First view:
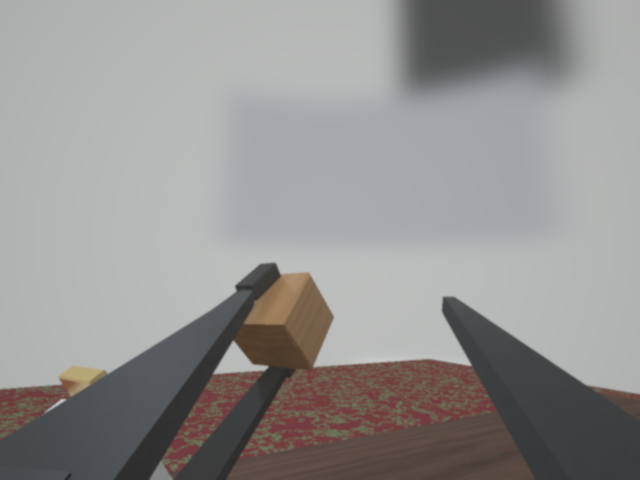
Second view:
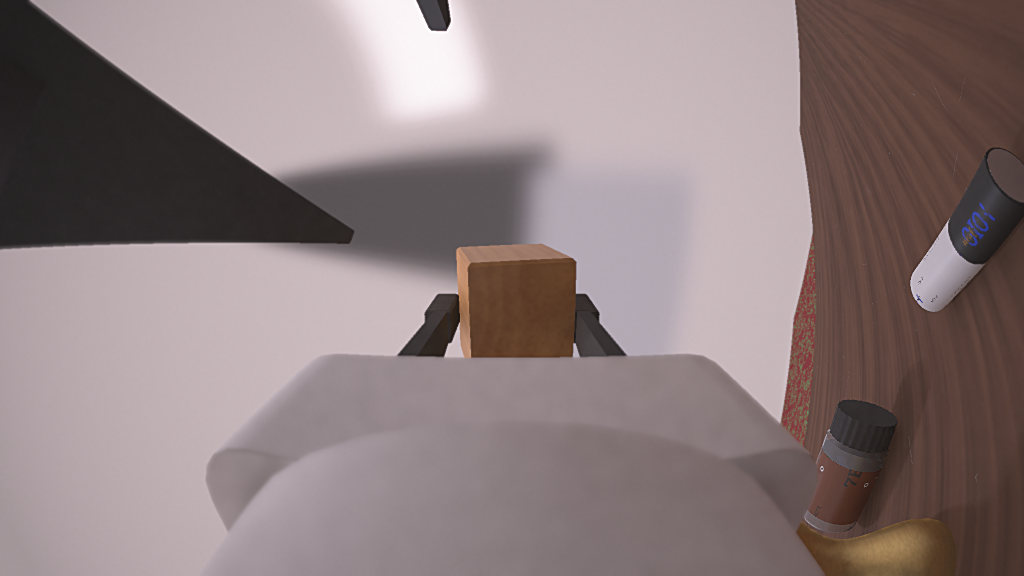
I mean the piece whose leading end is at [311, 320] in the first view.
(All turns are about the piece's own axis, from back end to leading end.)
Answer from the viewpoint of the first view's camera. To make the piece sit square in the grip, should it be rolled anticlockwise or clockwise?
clockwise
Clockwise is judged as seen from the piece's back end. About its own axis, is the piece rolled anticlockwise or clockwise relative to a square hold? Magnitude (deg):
13.2 deg clockwise
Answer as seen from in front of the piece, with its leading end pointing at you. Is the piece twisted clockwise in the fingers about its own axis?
no
